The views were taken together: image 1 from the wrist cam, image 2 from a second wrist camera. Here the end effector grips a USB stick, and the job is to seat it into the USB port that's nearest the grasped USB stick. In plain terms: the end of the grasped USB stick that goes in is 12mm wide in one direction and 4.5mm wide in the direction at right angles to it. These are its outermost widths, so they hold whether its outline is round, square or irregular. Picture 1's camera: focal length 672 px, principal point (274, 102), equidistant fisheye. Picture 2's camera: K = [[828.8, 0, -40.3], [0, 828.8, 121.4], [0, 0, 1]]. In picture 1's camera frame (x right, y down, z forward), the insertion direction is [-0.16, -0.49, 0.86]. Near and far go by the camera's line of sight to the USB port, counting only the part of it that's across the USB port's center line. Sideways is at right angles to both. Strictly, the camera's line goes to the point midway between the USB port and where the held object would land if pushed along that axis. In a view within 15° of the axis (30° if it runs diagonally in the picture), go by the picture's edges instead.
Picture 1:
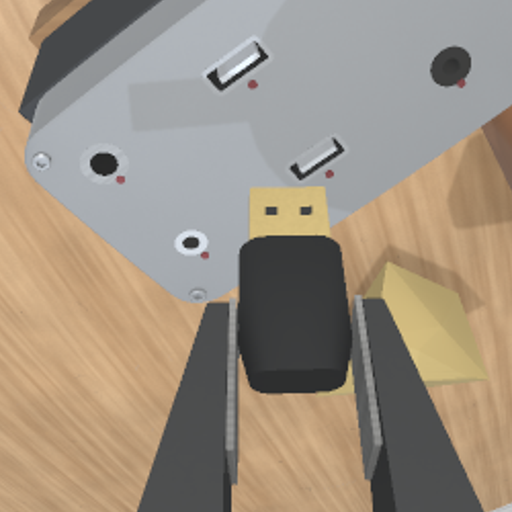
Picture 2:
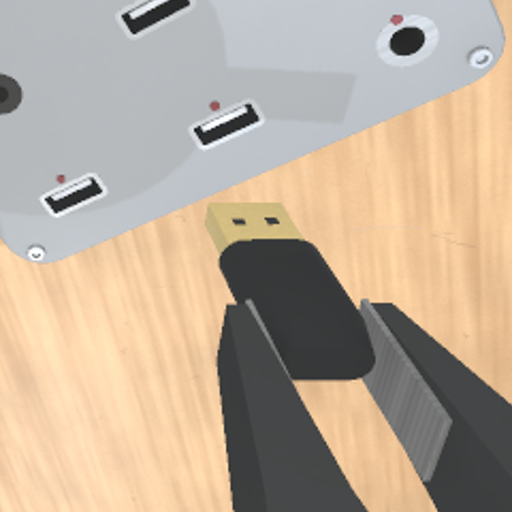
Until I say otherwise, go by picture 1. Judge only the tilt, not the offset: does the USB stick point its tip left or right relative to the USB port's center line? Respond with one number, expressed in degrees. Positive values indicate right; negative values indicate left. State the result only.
+9
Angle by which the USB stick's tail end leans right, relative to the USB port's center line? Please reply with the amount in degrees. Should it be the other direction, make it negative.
-9
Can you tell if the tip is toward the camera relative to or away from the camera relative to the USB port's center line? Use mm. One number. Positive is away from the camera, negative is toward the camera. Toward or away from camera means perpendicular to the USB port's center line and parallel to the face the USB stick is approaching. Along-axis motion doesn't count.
+6.0
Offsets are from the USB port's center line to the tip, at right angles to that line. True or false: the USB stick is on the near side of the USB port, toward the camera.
False
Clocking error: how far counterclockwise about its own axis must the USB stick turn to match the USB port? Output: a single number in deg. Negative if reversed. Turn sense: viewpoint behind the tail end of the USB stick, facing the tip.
+35
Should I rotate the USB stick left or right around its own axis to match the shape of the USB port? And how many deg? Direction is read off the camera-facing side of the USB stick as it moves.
35° left
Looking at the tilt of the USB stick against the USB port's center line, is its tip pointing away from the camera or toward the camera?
Toward
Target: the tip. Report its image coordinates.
(287, 196)
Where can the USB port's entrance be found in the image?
(237, 66)
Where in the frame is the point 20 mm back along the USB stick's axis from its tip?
(292, 292)
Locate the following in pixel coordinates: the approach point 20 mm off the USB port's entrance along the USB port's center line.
(250, 116)
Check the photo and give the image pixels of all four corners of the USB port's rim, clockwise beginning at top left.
(205, 75), (254, 39), (269, 57), (220, 92)
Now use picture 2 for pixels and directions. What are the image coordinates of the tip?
(242, 213)
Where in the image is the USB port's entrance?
(226, 124)
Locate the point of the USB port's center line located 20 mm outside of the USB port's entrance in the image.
(241, 181)
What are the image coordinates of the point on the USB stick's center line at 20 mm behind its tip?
(286, 290)
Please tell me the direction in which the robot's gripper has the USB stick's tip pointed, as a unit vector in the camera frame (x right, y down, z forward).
[-0.01, -0.46, 0.89]
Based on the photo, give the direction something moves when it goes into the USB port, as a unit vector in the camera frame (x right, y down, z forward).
[0.13, -0.52, 0.84]
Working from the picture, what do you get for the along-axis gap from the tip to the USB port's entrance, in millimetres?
37.0
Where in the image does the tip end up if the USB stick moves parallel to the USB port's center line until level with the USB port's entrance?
(213, 100)
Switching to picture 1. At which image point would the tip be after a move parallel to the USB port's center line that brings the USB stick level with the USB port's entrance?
(254, 88)
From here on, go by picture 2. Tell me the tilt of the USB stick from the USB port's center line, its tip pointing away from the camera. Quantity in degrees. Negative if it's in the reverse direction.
+1
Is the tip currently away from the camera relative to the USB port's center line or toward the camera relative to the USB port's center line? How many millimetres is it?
6.3 mm toward
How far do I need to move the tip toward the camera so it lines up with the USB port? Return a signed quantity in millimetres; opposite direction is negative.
-6.3
